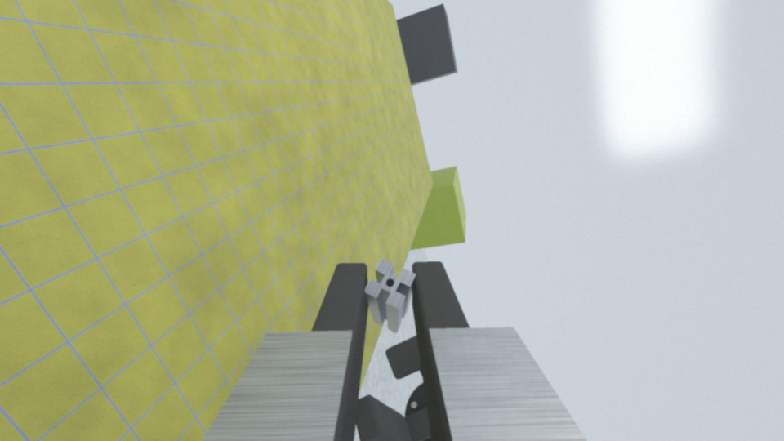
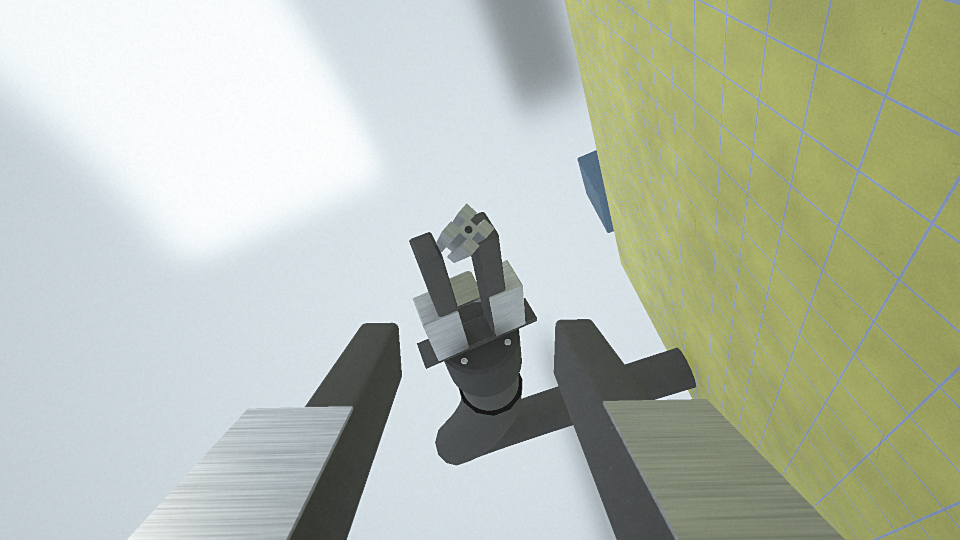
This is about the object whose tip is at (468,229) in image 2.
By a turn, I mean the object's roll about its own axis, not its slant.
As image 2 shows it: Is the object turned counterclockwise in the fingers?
yes
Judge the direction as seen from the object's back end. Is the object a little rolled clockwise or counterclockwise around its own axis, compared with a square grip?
clockwise
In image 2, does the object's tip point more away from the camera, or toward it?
toward
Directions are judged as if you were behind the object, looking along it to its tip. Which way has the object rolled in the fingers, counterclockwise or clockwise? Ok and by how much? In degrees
clockwise, 28 degrees
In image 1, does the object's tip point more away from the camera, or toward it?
away
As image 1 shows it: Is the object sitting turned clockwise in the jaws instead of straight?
yes
